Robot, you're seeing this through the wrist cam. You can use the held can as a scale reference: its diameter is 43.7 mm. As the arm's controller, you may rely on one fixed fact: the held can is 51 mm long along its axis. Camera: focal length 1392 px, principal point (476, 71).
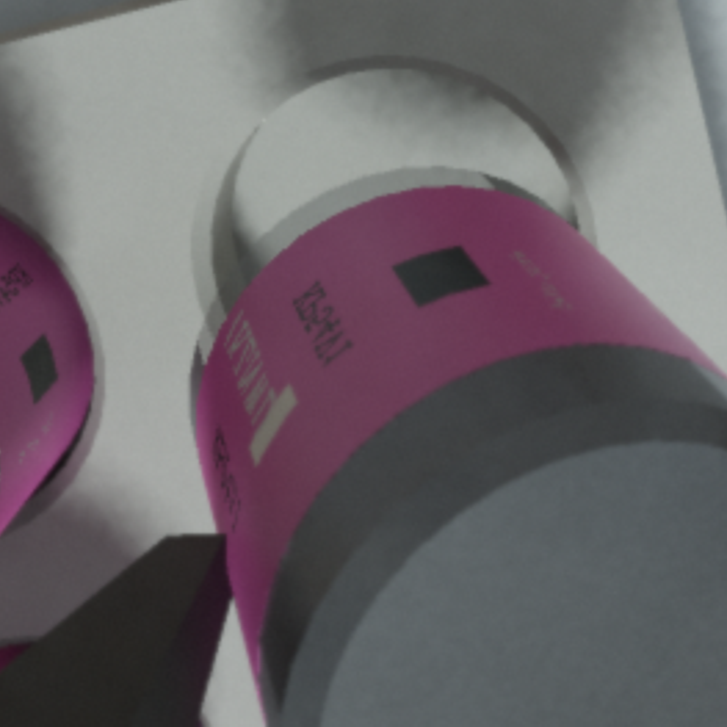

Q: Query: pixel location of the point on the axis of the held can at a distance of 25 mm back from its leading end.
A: (483, 498)

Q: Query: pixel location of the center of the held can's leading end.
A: (404, 364)

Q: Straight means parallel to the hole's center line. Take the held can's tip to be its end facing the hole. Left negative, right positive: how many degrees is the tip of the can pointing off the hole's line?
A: -22°

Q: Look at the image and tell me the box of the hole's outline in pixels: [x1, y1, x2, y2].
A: [208, 73, 580, 433]

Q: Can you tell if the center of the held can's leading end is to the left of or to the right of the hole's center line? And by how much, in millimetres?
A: 4.7 mm right

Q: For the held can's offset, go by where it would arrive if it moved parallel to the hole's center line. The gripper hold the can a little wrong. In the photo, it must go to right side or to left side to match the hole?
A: Left side

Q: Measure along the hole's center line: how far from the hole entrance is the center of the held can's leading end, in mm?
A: 31.5 mm

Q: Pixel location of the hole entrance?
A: (393, 257)

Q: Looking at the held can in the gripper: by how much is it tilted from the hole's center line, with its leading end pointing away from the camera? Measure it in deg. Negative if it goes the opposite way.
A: 0

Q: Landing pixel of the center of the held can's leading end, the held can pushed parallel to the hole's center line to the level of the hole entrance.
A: (429, 268)

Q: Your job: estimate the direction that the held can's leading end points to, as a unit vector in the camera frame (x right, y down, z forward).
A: [-0.31, -0.26, 0.91]

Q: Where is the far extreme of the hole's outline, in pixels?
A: (343, 425)
